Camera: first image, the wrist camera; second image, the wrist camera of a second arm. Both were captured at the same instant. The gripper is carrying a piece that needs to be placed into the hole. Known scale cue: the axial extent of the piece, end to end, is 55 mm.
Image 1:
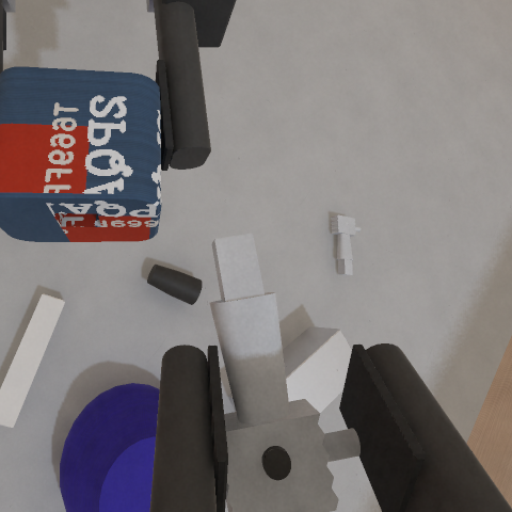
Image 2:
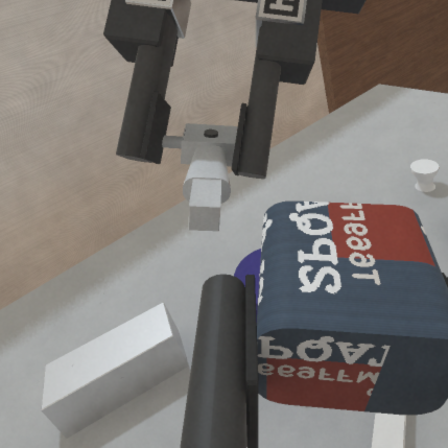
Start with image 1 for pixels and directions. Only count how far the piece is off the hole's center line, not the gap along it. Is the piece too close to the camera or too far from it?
Too far
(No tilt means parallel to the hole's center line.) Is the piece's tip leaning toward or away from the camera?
It's leaning toward the camera.
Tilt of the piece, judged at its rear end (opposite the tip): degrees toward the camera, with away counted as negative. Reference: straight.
-9°
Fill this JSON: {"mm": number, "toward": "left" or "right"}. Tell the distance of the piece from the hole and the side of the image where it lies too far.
{"mm": 34.9, "toward": "right"}
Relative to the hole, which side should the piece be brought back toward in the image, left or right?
Left
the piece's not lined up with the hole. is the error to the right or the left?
to the right
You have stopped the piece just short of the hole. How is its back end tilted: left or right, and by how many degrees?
Right, 8°
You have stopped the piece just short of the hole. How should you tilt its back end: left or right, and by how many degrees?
Left, 8°
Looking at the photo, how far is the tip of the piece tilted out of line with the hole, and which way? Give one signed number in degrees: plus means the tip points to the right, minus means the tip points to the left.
-8°
